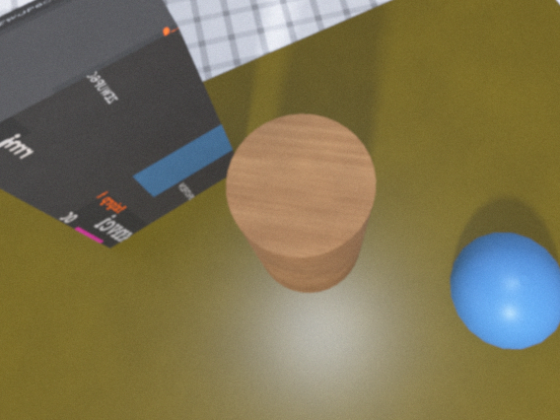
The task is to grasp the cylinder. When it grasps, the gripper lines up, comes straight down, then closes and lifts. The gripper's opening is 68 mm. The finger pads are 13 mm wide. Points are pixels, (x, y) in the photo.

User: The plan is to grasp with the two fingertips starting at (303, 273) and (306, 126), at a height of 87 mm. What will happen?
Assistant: It's held firmly, and lifts cleanly.
